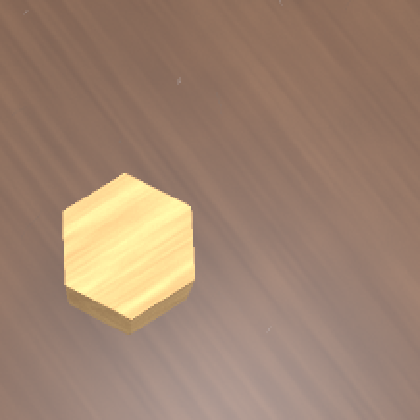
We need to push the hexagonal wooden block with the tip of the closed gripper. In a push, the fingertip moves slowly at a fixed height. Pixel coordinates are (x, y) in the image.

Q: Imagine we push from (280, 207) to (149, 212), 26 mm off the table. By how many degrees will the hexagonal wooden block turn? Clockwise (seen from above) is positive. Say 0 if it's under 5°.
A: -22
